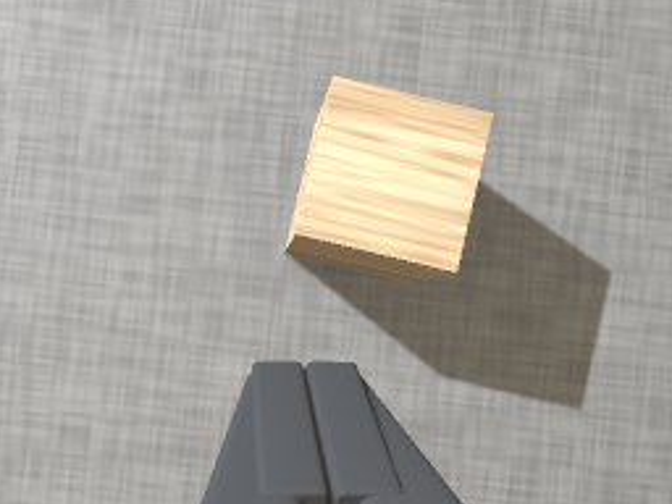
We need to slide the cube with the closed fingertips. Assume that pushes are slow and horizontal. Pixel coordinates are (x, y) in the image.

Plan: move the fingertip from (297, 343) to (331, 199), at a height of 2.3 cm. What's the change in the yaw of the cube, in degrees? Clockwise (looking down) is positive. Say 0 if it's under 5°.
21

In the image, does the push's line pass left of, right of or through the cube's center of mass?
Left of it

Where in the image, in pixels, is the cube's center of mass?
(378, 190)
